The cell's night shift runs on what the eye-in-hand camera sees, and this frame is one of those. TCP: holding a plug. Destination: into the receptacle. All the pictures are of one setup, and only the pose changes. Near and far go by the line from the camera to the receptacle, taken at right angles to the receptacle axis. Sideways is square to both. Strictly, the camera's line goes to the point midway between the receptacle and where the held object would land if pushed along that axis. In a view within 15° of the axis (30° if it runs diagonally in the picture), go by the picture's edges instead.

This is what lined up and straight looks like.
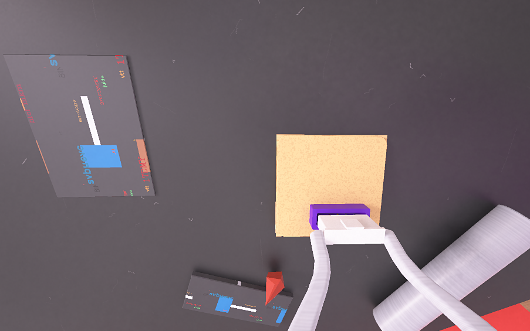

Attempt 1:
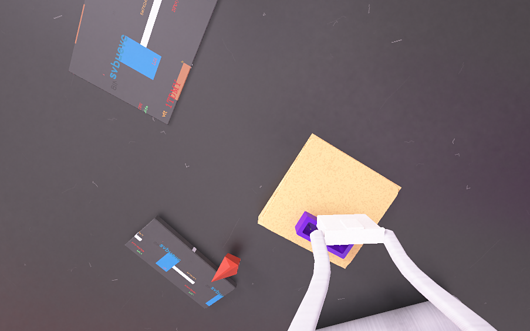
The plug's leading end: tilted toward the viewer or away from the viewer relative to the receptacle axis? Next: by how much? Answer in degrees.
2 degrees toward

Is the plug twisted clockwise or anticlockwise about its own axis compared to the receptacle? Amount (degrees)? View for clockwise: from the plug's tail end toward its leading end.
30 degrees anticlockwise

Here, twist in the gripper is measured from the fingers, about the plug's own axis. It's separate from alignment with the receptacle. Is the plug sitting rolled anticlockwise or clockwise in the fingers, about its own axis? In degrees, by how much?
0 degrees

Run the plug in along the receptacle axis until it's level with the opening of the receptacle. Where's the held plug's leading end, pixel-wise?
(340, 219)

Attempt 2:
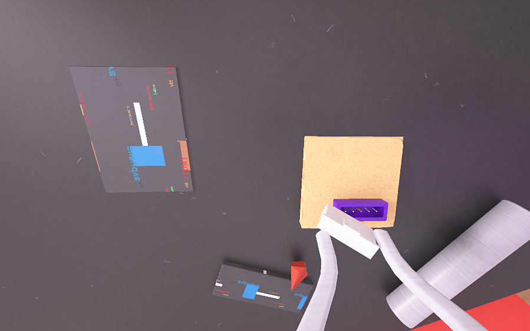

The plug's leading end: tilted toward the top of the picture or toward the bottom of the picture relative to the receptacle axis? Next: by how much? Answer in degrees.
1 degree up

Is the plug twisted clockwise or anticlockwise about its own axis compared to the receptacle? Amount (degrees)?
26 degrees clockwise

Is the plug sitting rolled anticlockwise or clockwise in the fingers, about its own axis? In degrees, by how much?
26 degrees clockwise

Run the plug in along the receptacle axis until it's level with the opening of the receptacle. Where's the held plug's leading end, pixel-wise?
(337, 209)

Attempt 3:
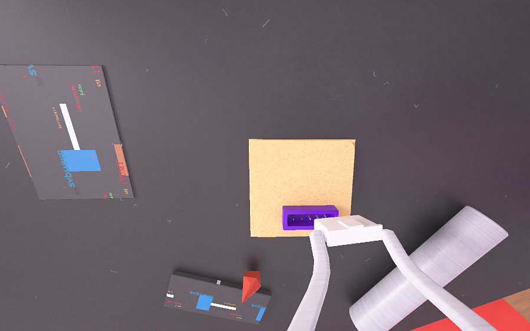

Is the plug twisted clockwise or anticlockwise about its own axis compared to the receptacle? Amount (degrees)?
0 degrees

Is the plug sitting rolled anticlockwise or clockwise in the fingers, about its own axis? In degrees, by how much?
1 degree anticlockwise

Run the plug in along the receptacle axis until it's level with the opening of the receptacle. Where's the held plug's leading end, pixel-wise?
(332, 216)

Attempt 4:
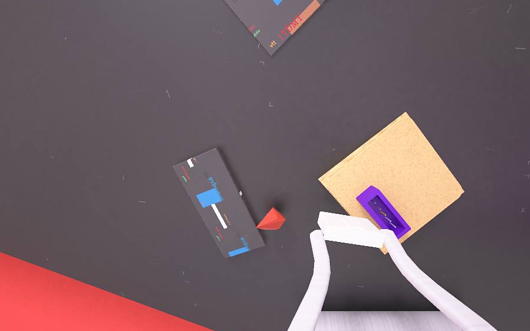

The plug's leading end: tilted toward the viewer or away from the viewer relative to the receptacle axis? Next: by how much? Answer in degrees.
0 degrees

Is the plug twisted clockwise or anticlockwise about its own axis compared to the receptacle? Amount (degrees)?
38 degrees anticlockwise

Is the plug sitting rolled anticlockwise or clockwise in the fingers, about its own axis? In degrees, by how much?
10 degrees clockwise

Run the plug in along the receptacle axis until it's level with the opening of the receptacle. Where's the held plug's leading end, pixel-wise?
(341, 219)

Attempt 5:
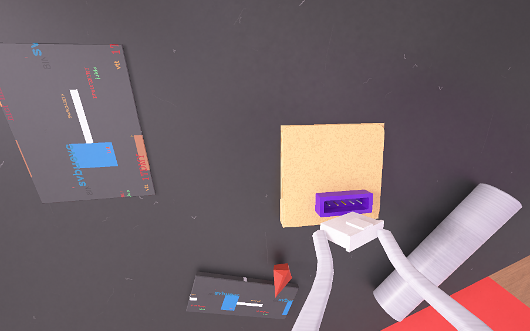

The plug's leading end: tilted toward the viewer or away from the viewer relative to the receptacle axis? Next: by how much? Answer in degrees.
21 degrees toward

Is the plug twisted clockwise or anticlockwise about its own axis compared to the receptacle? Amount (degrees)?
2 degrees clockwise

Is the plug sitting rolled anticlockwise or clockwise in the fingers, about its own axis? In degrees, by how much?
0 degrees

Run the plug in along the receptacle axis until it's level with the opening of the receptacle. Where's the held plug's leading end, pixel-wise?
(330, 216)
